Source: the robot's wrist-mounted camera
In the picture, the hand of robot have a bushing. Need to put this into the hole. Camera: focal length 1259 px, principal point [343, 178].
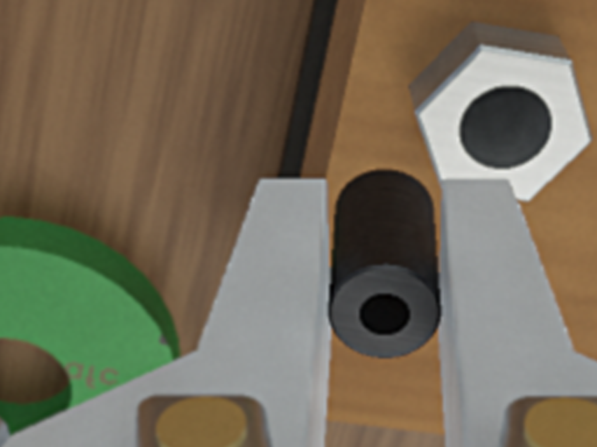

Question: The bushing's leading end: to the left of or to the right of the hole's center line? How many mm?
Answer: left, 12 mm

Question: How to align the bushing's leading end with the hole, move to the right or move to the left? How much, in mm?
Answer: right, 12 mm

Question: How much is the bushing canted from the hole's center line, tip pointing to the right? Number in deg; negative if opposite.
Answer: 5

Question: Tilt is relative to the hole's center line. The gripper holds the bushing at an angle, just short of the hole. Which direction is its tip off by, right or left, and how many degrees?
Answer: Right, 5 degrees
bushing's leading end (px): [384, 212]
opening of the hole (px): [505, 128]
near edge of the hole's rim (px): [495, 86]
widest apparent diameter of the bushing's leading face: 100 px
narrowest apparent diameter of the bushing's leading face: 86 px
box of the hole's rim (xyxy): [458, 84, 552, 170]
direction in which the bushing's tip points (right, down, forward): [0.03, -0.48, 0.87]
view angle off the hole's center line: 29°
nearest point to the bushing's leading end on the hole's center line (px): [534, 201]
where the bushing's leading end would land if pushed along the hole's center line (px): [371, 137]
